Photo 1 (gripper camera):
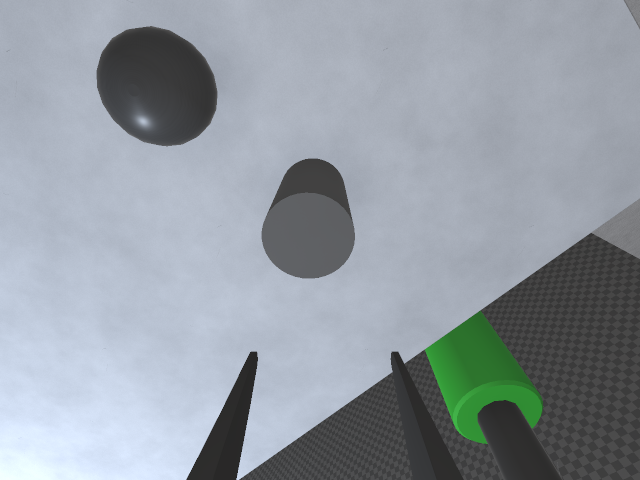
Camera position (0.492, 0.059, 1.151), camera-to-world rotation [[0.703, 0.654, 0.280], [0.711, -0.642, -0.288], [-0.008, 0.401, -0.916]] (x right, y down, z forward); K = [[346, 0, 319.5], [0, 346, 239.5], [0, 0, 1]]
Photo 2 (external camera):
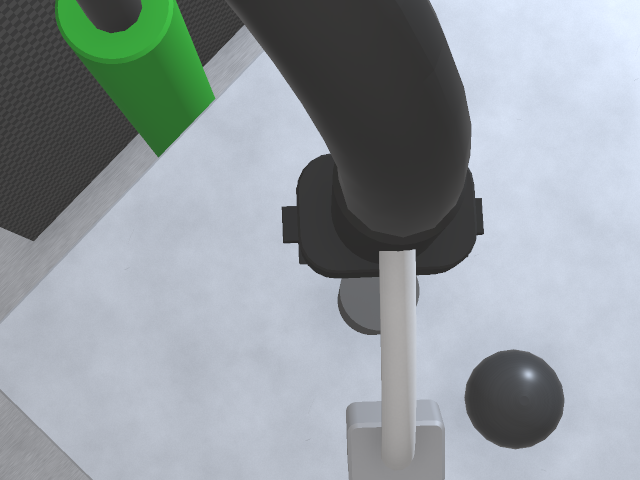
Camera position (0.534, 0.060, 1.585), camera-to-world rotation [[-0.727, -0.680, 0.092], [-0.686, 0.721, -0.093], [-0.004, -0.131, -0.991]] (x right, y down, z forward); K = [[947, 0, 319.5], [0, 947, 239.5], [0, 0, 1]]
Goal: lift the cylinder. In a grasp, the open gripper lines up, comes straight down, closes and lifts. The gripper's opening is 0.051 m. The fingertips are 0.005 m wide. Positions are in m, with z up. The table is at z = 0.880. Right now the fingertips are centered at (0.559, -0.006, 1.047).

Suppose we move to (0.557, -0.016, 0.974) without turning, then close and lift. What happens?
It slips out as the fingers close.

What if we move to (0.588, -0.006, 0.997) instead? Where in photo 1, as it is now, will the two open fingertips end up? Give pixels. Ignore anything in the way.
(313, 319) and (408, 318)

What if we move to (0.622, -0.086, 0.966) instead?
(269, 385) and (340, 385)
